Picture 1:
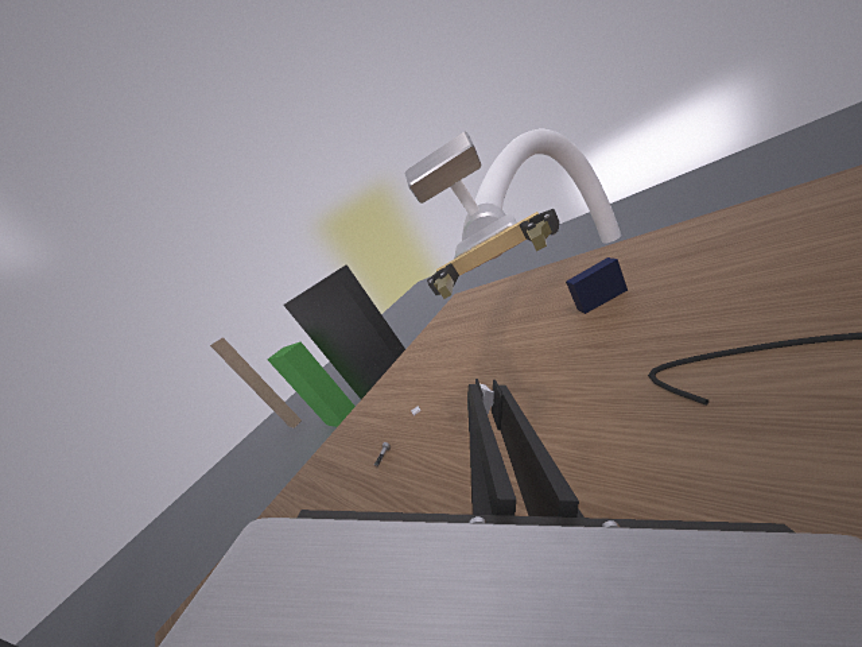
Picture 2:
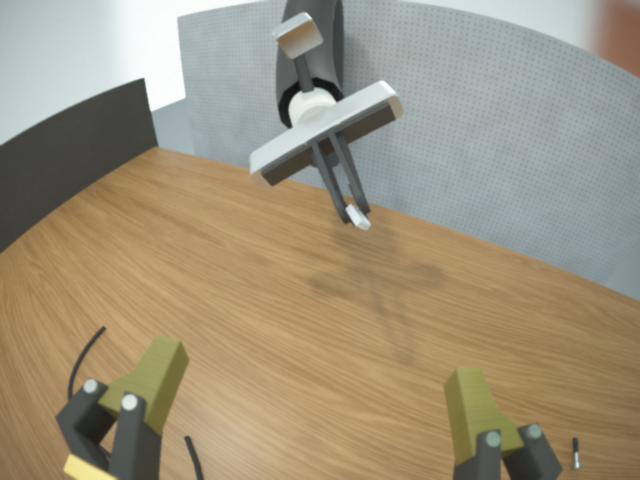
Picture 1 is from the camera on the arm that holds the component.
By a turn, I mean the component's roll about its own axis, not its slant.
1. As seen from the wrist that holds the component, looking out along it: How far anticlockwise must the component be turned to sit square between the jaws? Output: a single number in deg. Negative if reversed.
17
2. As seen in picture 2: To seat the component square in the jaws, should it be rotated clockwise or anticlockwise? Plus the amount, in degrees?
17° clockwise
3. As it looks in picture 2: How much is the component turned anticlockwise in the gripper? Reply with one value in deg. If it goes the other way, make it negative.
17
